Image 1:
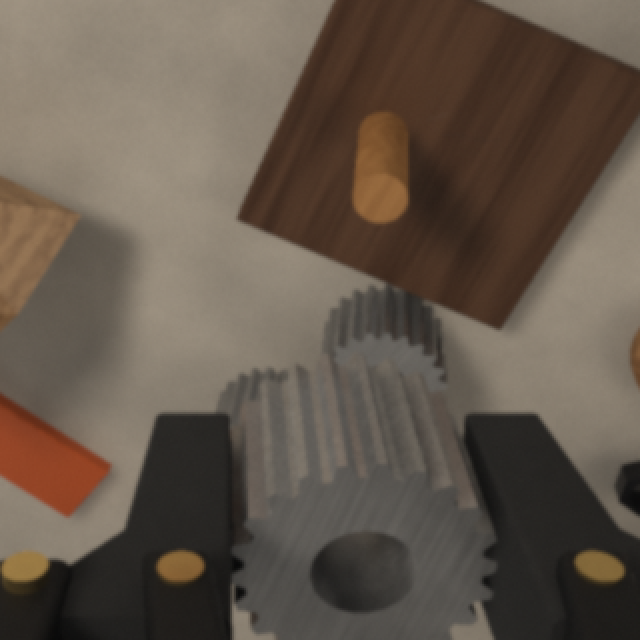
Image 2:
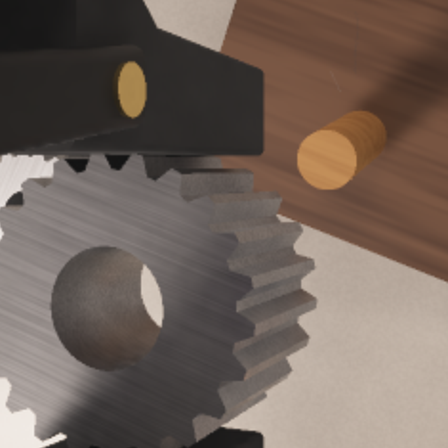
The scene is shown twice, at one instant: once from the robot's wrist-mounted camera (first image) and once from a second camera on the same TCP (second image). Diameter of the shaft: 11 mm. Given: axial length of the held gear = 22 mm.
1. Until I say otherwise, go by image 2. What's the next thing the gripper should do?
Swing the held gear's tail end 3 degrees to the right and 9 degrees toward the bottom of the picture, pivoting on its leading end. Shift the held gear 3.4 mm toward the top of the picture. Then push it straight on.

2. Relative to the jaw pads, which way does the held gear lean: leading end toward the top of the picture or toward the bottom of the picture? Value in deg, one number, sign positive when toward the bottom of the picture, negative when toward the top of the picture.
0
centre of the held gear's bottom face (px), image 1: (343, 450)
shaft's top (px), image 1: (380, 198)
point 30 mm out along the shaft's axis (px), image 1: (376, 273)
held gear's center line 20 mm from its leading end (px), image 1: (361, 558)
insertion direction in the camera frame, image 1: [0.15, -0.45, 0.88]
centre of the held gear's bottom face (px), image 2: (188, 286)
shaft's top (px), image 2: (326, 160)
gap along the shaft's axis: 78.0 mm
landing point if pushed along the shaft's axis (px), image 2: (326, 178)
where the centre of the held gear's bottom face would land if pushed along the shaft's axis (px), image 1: (363, 197)

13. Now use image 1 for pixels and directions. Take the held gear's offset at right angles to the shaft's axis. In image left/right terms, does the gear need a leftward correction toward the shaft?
No

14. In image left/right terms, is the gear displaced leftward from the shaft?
Yes

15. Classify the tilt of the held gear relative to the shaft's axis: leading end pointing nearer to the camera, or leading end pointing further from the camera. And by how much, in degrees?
further, 2 degrees

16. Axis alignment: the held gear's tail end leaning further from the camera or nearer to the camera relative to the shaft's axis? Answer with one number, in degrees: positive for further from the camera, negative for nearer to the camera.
-2
